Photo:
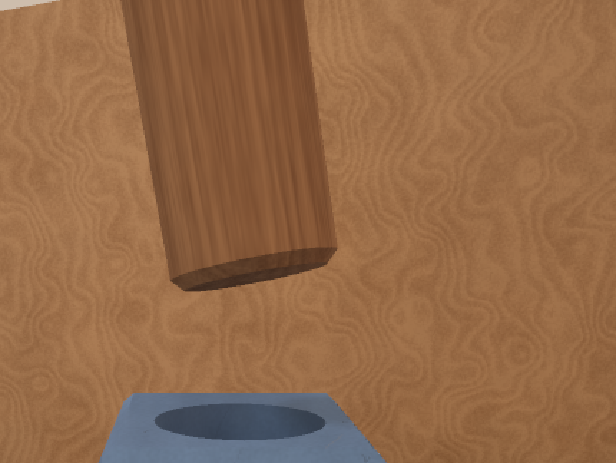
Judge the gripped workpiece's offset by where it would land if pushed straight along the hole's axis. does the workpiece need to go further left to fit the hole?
yes
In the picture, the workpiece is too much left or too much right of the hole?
Too much right
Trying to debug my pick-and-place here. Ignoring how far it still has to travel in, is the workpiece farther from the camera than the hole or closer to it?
Farther
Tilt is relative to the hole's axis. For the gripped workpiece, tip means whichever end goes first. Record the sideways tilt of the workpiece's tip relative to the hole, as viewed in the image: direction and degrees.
Right, 11°
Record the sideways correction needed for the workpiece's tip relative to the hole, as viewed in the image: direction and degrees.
Left, 11°
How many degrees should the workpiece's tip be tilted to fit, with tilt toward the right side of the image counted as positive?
-11°
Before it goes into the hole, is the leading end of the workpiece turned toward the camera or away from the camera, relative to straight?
toward
